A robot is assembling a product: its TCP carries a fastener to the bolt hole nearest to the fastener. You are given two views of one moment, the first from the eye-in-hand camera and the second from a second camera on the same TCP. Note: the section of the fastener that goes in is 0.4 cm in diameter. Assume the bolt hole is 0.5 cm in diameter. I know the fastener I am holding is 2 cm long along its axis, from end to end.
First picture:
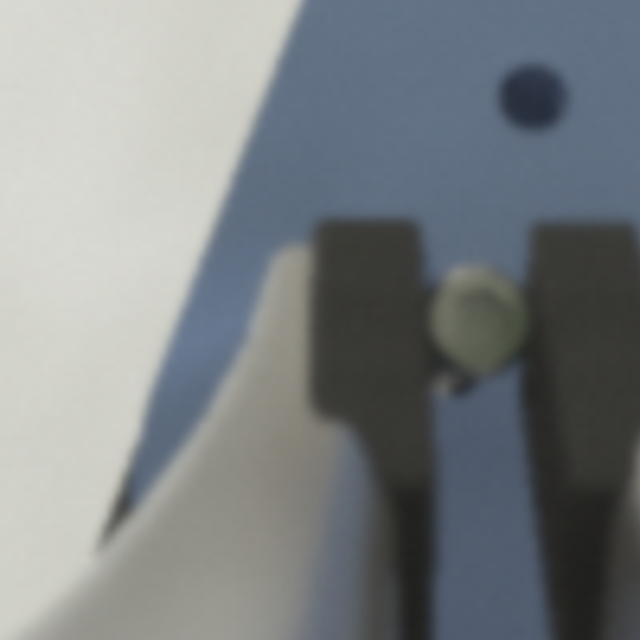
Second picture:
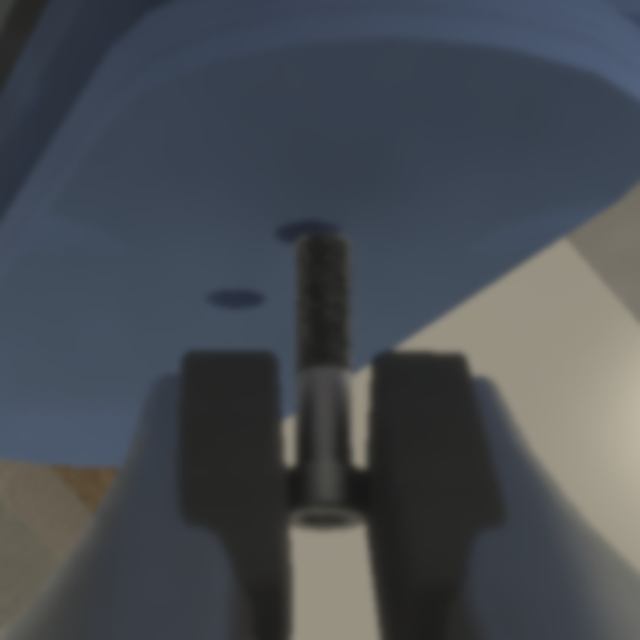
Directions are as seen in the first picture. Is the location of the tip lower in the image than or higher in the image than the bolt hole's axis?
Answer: lower

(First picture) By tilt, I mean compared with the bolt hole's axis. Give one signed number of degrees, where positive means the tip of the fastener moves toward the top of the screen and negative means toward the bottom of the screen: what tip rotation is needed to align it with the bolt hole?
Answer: -4.6

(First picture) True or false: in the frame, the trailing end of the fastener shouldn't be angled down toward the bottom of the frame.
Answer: True

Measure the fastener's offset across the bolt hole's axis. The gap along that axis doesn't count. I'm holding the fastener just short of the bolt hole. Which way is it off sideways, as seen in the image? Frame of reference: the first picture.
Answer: Left.

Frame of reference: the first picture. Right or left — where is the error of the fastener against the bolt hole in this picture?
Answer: Left

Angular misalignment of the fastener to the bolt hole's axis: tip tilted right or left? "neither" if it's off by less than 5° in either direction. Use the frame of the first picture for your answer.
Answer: neither

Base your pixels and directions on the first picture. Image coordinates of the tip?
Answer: [454, 367]

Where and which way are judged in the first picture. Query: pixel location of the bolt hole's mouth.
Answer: [462, 302]

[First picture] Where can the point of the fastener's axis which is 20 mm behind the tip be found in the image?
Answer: [479, 319]

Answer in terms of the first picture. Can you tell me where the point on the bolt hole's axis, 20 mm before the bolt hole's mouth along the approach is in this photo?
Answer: [482, 217]

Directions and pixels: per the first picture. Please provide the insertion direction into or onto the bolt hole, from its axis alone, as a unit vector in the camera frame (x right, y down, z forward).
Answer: [-0.02, 0.24, 0.97]

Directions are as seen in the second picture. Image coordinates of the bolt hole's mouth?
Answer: [308, 233]

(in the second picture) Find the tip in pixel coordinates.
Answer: [323, 242]

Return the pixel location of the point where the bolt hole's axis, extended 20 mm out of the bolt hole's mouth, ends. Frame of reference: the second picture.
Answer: [311, 503]

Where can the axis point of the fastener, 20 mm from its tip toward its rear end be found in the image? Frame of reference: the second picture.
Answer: [323, 520]

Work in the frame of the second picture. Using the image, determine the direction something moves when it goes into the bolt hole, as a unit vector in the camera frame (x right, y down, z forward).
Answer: [0.00, -0.97, 0.25]

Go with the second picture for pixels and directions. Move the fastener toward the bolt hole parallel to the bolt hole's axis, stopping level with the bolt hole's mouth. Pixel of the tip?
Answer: [322, 207]

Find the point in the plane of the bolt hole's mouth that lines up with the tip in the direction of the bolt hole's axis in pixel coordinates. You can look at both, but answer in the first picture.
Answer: [452, 376]

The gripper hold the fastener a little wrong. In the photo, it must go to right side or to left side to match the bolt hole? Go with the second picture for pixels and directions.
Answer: Left side

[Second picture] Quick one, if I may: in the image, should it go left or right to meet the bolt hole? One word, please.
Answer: left
